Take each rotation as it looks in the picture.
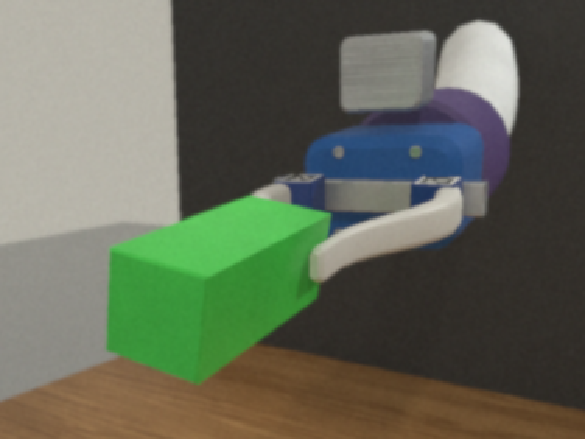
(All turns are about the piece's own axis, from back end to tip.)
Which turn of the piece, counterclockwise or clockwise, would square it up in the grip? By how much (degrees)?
Counterclockwise, 10°
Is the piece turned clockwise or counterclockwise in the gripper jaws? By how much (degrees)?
Clockwise, 10°
